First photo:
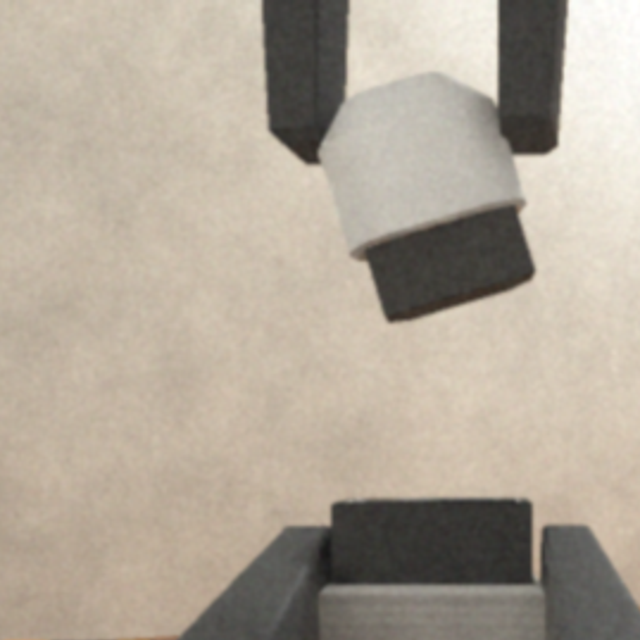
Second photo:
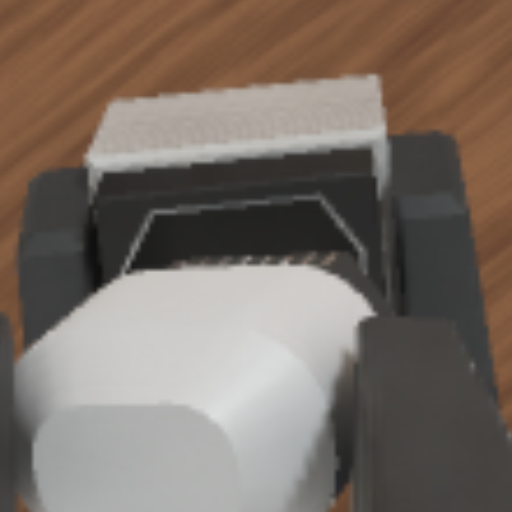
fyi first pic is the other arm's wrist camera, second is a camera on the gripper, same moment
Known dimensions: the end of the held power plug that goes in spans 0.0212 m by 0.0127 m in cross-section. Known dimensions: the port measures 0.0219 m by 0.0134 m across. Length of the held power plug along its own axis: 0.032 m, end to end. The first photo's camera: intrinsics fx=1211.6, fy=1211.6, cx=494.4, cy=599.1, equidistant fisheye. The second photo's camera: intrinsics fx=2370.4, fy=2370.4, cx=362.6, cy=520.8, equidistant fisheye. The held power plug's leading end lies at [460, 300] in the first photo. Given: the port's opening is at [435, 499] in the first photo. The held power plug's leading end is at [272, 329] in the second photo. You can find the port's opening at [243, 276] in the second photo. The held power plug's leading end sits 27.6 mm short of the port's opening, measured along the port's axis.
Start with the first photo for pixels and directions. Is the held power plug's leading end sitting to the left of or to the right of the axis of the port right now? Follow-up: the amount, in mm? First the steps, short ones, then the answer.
Leading end at [460, 300], port at [435, 499]
Gap along the axis ≈ 27.6 mm
Pushed straight in, it lands at [460, 498]
Its miss has a component of 25.6 px right
Scale that way ≈ 7.28 px/mm
Offset = 25.6 / 7.28 = 3.5 mm
=> 3.5 mm right

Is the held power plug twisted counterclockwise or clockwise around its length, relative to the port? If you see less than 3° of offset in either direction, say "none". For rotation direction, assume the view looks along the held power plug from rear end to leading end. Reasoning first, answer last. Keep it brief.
Across its leading end, its midline runs from [387, 323] to [533, 278]
Matched to the port, that would run from [387, 323] to [534, 278]
So it's rolled about 2° counterclockwise
=> none

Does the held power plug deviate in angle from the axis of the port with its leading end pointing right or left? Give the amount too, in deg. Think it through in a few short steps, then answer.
Leading end at [460, 300]
30 mm back along its center line: [398, 103]
If it were straight, that would be at [461, 94]
The difference has a component of 62.5 px left
At about 7.1 px/mm, that's 62.5 / 7.1 = 8.8 mm
Its rear end leans asin(8.8 / 30) = 17° that way, so its leading end points right
=> 17° right

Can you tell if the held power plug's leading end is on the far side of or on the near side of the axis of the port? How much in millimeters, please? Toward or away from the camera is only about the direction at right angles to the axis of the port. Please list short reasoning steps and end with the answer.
The first photo: leading end at [460, 300], port at [435, 499]
The second photo: leading end at [272, 329], port at [243, 276]
Let g be the gap along the axis, d the offset away from the first photo's camera, and s the offset to the right in the first photo
s ≈ 3.5 mm
In the first photo it looks 27.7 mm out along the axis: 1.0 g + 0.03 d = 27.7
In the second photo it looks 4.1 mm out along the axis: 0.26 g - 0.94 d - 0.23 s = 4.1
Solving: g = 27.6 mm, d = 2.4 mm
=> 2.4 mm to the far side

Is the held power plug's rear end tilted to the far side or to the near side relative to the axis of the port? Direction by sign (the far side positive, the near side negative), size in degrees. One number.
-1

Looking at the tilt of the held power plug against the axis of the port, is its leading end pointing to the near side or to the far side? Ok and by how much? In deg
1° to the far side

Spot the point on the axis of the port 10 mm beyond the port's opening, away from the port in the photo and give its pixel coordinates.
[434, 426]

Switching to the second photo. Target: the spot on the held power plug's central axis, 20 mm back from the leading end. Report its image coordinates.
[191, 415]

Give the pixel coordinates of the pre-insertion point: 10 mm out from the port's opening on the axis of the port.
[240, 305]

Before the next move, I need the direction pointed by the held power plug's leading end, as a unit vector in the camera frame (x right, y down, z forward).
[0.27, -0.39, 0.88]

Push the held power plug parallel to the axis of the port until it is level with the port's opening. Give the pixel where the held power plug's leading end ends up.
[277, 246]
